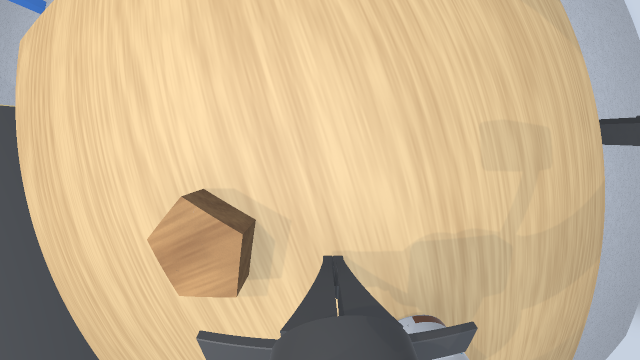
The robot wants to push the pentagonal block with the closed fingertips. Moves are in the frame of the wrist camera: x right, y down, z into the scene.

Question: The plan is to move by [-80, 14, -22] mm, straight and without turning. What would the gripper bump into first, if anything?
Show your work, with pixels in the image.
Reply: Path of the gripper's tip: [332, 261] to [209, 287]
Height above the table: 8 mm to 30 mm
After 54 mm, a finger hits the pentagonal block at [237, 280].
Answer: The pentagonal block
